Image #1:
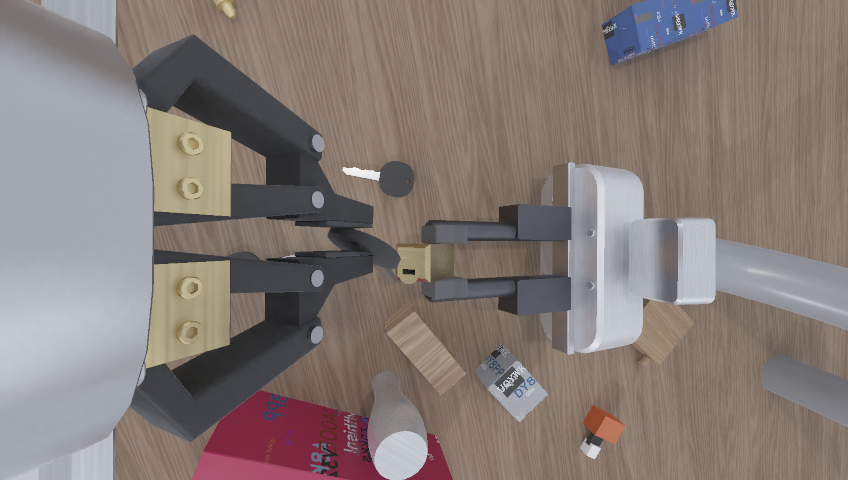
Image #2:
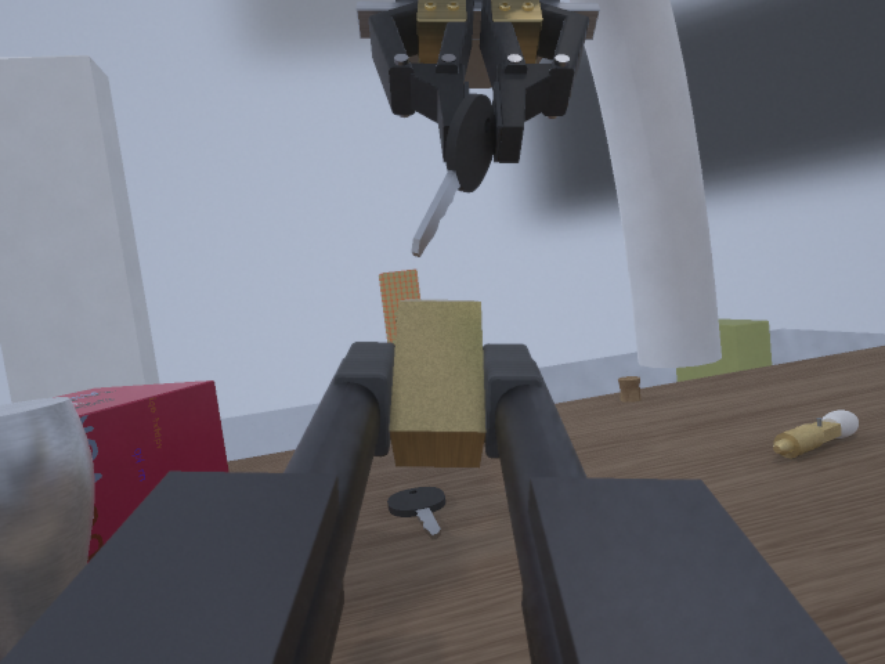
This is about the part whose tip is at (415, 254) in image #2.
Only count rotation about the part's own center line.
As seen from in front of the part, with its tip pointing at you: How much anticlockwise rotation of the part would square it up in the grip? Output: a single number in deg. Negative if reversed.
-17

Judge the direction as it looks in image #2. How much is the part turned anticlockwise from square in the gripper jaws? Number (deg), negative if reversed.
+17
